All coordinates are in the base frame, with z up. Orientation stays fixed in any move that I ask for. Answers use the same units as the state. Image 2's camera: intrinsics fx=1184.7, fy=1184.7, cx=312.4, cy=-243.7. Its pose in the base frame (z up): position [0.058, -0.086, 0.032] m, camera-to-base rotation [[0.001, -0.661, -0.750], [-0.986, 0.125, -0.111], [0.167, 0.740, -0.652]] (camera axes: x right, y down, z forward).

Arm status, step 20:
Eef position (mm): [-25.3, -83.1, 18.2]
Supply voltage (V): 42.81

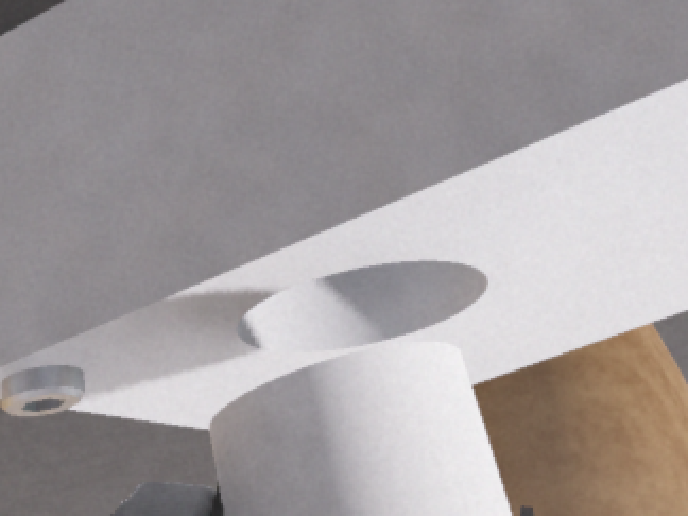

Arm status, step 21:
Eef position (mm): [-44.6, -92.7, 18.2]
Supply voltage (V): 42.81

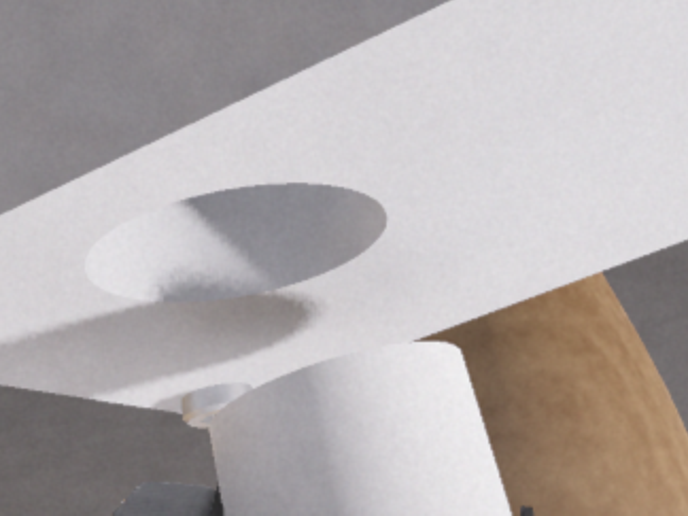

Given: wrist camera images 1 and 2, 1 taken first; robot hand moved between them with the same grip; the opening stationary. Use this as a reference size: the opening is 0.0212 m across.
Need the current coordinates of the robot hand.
[-44.6, -92.7, 18.2]
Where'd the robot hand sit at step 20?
[-25.3, -83.1, 18.2]
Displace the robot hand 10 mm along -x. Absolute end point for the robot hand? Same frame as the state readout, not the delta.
[-54.6, -92.7, 18.2]
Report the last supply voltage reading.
42.81 V
